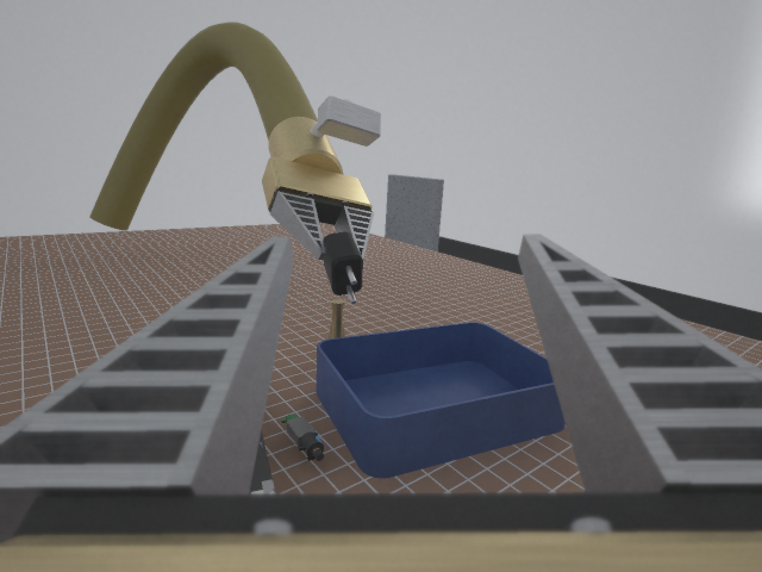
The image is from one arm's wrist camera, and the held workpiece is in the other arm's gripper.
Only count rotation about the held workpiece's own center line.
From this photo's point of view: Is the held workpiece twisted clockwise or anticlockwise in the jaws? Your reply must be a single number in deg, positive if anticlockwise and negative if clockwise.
+22
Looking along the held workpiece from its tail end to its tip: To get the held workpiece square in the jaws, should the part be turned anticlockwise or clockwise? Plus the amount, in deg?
anticlockwise, 22 degrees
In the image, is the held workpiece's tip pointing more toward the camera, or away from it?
toward
